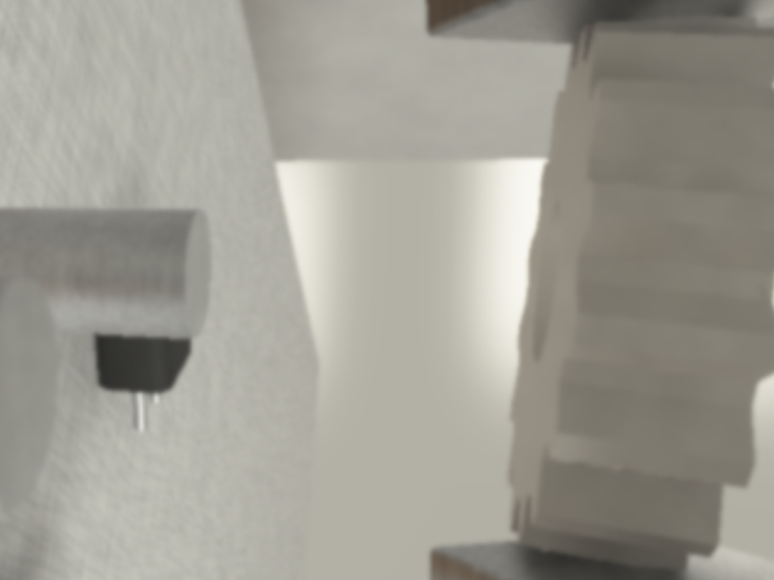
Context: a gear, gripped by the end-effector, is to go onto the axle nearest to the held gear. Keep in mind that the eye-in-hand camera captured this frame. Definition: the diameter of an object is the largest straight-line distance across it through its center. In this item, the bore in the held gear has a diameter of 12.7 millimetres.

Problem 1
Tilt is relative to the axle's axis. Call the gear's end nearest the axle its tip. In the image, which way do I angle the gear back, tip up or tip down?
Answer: Tip down
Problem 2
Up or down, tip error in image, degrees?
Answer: Up 5°
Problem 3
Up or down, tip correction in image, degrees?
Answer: Down 5°
